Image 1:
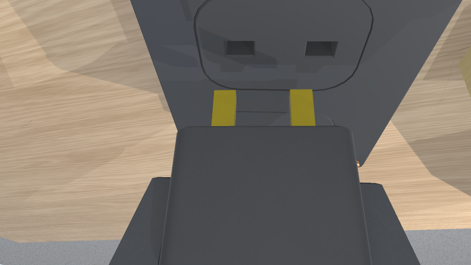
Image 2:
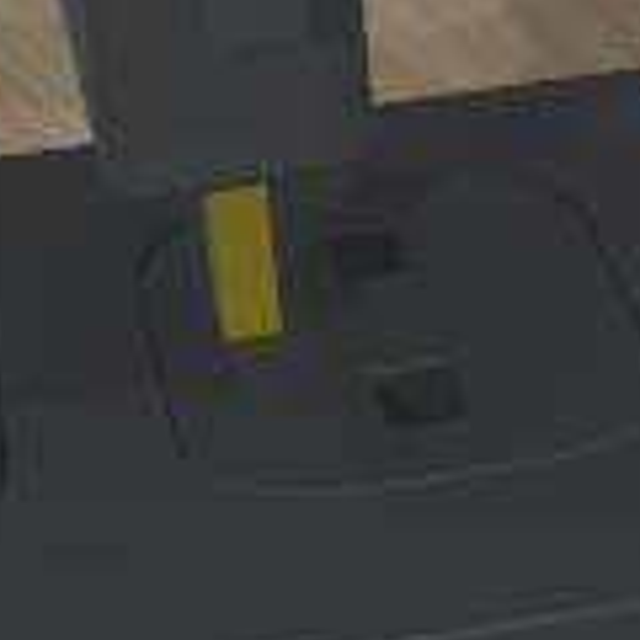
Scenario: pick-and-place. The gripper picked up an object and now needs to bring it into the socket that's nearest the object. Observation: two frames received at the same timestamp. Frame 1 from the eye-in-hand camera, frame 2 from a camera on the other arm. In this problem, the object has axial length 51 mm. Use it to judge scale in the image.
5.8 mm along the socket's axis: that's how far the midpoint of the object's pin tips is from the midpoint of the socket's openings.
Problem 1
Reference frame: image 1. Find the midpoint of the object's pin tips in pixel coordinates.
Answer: [262, 92]

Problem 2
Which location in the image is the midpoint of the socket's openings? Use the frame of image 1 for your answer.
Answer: [279, 49]

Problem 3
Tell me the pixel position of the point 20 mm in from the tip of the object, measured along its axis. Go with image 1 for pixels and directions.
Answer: [262, 153]

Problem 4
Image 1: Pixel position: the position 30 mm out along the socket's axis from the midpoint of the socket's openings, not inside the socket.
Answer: [280, 145]

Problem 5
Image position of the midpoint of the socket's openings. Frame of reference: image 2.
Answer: [391, 319]

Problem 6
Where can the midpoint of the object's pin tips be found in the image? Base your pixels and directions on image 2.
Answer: [225, 247]

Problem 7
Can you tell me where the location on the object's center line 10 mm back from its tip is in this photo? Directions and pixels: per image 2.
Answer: [212, 131]

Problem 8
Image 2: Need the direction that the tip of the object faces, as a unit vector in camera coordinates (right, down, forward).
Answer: [0.08, 0.94, 0.33]

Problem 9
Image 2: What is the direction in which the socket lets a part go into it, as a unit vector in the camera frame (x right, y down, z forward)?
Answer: [0.06, 0.95, 0.31]

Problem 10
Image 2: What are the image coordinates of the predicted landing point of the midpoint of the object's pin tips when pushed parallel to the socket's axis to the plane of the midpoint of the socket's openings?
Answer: [231, 314]

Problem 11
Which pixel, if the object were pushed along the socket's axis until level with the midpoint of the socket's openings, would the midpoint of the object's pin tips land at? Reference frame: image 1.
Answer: [263, 77]

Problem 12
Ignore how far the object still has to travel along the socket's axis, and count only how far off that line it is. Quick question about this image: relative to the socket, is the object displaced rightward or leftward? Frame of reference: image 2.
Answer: It's displaced leftward.

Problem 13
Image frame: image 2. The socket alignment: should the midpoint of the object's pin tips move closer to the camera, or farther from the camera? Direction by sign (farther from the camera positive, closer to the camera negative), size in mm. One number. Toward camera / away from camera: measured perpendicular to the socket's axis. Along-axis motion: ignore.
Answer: -2.9

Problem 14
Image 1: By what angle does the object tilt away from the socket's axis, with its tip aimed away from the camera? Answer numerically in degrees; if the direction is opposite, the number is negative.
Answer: -1

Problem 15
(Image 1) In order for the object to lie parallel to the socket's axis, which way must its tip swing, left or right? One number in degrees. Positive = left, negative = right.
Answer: -1

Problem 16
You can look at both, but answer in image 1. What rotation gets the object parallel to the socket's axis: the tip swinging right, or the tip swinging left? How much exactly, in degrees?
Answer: 1° right
